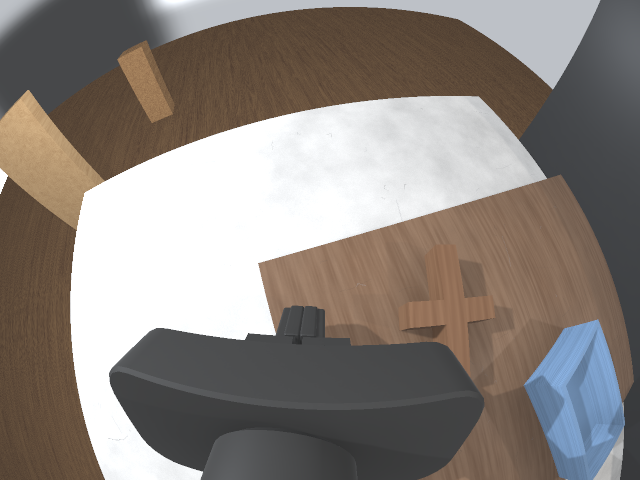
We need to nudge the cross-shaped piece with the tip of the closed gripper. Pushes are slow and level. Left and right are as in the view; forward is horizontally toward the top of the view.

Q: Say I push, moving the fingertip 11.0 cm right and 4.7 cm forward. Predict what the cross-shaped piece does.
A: It slides, and turns clockwise by about 30° (seen from above).
